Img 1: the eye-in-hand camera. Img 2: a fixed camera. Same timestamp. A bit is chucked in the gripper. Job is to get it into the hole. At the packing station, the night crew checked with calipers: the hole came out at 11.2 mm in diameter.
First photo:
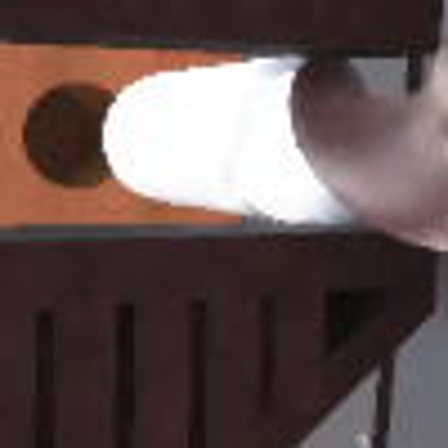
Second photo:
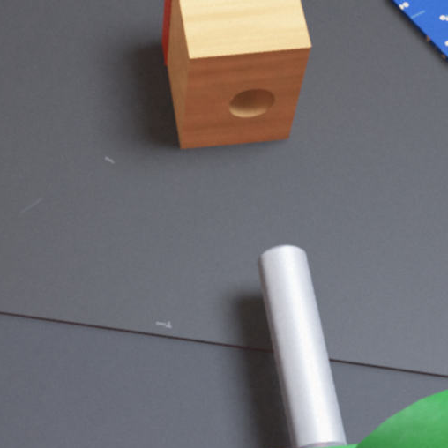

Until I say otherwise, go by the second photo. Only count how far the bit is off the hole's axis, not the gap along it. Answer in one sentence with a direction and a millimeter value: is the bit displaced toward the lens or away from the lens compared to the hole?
It is displaced 1.7 mm away from the lens.
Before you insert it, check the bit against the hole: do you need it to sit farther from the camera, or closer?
Closer
